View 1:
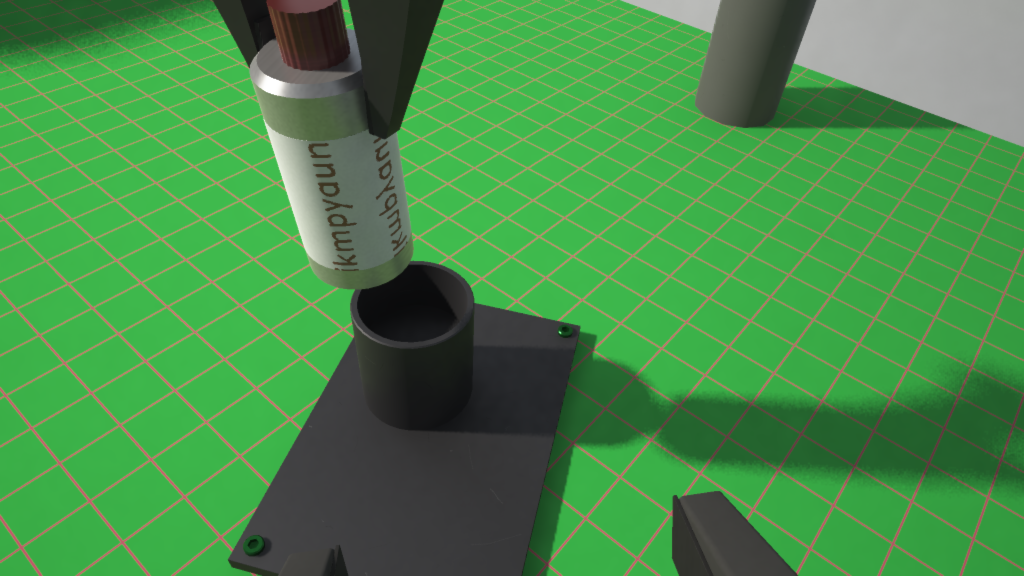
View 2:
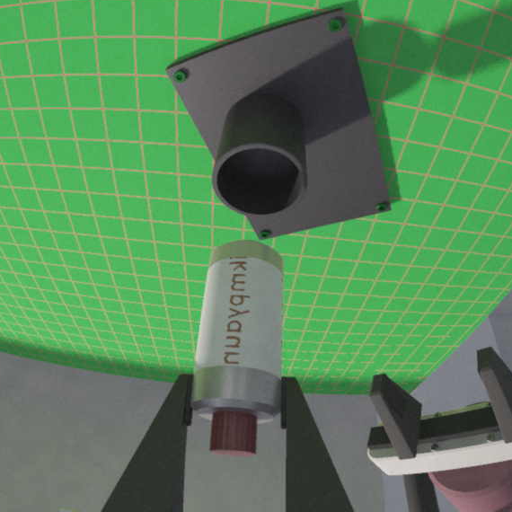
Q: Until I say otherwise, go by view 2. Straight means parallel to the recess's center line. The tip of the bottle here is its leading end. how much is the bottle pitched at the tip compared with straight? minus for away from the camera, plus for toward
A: +5°

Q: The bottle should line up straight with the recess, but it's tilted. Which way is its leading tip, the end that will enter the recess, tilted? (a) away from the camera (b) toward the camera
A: b

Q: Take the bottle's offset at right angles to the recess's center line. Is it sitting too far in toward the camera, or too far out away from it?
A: Too far out away from it

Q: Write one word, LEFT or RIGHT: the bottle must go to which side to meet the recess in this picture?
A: RIGHT
